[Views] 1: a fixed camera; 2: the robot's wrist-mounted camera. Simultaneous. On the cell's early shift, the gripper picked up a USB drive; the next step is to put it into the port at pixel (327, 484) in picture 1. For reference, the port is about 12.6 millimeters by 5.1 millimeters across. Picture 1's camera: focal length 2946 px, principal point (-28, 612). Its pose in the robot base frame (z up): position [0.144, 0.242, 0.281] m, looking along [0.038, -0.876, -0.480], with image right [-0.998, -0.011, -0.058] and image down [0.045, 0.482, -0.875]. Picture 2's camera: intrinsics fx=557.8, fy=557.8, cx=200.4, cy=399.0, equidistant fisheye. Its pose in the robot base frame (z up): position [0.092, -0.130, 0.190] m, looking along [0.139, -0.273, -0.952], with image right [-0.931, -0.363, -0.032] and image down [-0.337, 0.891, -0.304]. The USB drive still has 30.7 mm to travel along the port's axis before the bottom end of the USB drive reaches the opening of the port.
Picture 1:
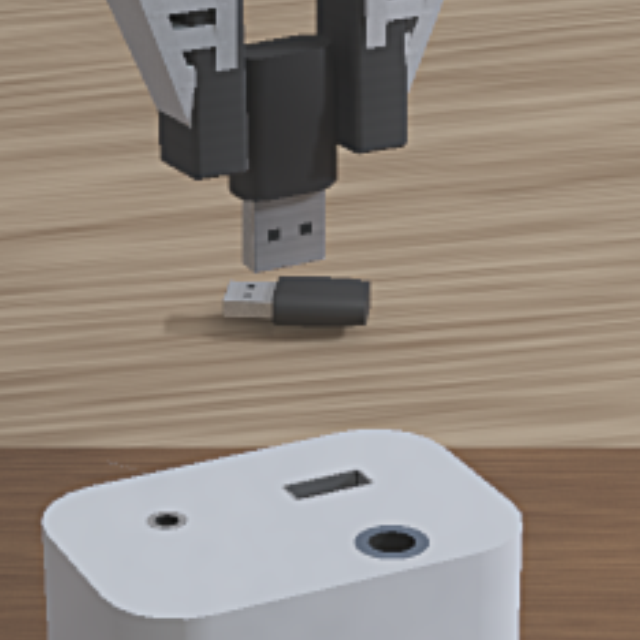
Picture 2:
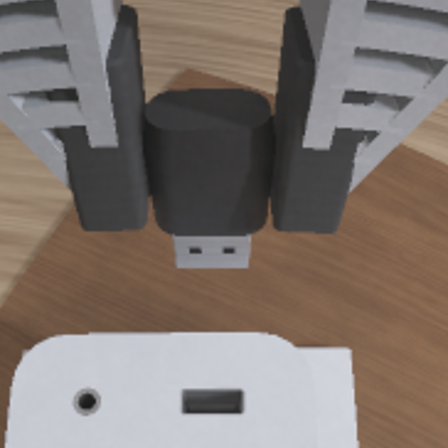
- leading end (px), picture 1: (283, 262)
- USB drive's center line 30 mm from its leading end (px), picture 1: (282, 71)
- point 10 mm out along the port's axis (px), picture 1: (327, 425)
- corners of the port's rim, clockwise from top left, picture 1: (283, 486), (357, 470), (372, 483), (297, 499)
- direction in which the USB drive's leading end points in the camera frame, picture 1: [0.06, 0.88, 0.48]
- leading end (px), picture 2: (212, 257)
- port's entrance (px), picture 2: (212, 401)
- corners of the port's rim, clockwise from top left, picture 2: (182, 390), (242, 390), (242, 413), (182, 413)
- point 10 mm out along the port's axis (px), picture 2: (211, 385)
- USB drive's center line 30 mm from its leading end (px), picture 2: (208, 130)
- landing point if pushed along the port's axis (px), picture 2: (214, 332)
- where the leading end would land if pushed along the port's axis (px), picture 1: (285, 444)

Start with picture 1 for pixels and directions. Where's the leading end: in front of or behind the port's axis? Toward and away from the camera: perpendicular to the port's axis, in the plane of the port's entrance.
behind

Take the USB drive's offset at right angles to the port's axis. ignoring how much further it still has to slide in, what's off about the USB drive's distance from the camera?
it's too far

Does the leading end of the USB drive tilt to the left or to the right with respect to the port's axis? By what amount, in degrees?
0 degrees

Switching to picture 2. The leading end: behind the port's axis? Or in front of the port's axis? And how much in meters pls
behind, 0.0158 m

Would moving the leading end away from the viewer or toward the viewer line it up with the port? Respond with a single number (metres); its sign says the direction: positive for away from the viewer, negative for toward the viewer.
-0.0158

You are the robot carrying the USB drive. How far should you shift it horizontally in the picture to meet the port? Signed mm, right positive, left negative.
-0.8 mm
